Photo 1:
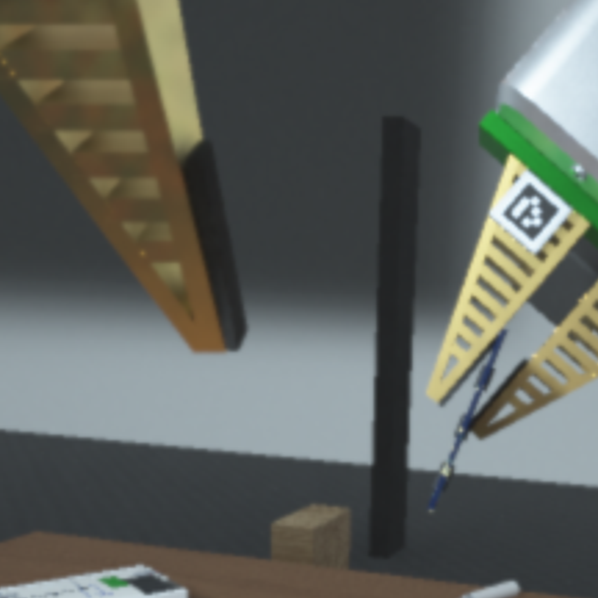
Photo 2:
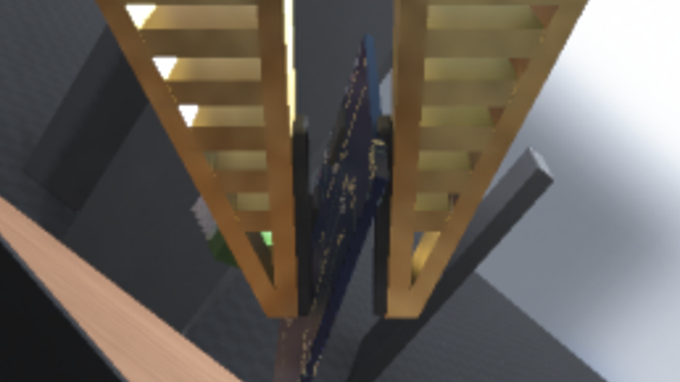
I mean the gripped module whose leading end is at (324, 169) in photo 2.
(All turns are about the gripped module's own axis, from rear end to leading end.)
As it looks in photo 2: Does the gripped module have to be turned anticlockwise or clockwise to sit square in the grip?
anticlockwise
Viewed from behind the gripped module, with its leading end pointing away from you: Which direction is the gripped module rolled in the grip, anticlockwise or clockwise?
clockwise
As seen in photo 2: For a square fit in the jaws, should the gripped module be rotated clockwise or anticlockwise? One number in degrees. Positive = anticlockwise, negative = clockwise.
+18
